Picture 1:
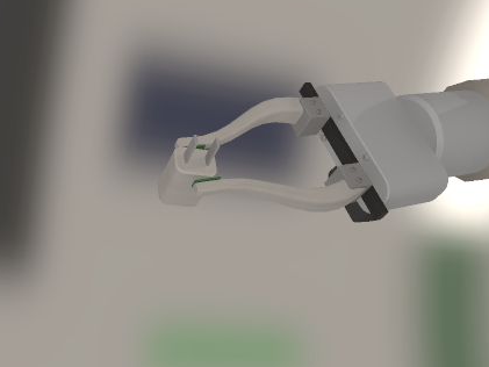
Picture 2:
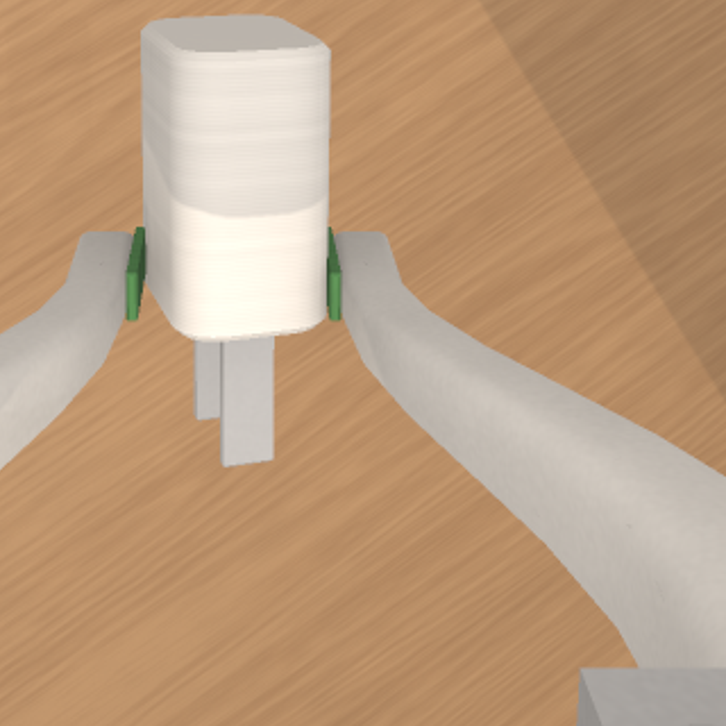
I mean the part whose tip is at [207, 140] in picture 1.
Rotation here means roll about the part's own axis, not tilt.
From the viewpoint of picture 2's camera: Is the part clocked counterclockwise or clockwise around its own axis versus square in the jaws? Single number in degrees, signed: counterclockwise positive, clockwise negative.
16
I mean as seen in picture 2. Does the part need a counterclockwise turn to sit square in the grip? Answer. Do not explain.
No
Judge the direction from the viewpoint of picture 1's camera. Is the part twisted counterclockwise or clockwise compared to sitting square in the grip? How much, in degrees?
16 deg clockwise
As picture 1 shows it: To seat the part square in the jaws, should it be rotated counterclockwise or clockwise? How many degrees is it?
16 deg counterclockwise
